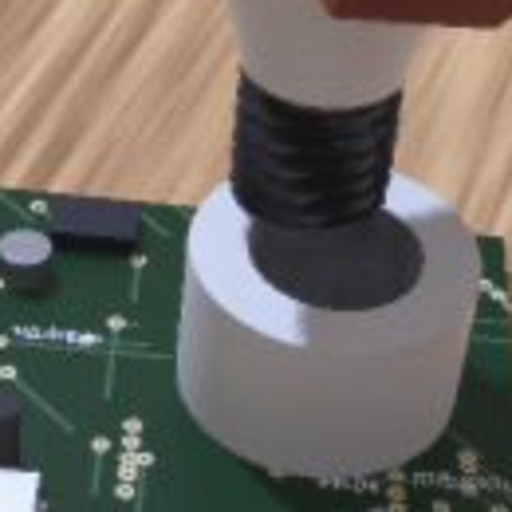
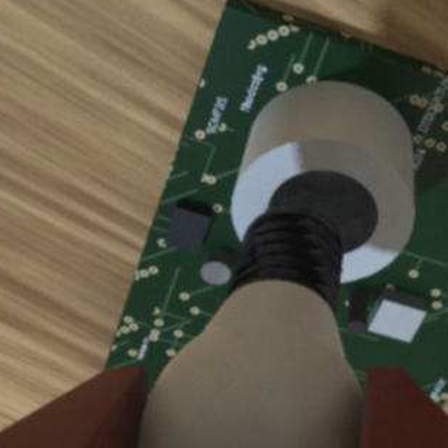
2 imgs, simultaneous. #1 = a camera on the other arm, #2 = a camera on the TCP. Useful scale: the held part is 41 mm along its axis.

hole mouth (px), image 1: [336, 250]
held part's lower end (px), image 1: [308, 192]
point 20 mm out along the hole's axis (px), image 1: [366, 63]
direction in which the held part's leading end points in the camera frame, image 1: [-0.11, 0.77, 0.63]
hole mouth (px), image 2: [323, 215]
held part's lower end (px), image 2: [294, 243]
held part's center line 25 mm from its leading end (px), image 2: [262, 401]
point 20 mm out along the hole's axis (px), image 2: [309, 325]
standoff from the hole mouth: 3.9 mm
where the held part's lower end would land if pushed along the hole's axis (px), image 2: [297, 224]
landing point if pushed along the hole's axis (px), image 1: [303, 226]
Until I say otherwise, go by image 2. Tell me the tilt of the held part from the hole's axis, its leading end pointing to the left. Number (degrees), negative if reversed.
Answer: -1
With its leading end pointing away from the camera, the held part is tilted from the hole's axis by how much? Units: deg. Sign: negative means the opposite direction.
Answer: -1
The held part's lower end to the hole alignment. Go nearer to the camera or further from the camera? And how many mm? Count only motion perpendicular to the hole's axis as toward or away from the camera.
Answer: nearer, 2.3 mm
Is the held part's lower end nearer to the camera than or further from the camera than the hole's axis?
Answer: further
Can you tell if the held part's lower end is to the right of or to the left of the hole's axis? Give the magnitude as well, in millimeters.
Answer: left, 3.4 mm
